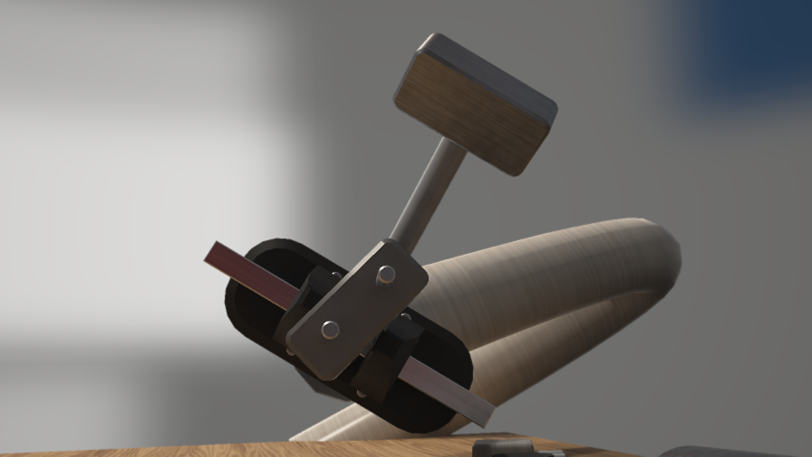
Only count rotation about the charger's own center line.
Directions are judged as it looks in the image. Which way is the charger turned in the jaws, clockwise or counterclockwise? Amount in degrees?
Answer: 15 degrees clockwise
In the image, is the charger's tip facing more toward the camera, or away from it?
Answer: toward
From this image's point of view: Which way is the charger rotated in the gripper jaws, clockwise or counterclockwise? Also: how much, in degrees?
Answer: 15 degrees clockwise
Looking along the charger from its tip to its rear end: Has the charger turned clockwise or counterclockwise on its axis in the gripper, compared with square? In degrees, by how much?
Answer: 15 degrees clockwise
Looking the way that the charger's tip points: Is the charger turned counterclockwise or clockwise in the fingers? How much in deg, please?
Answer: 15 degrees counterclockwise
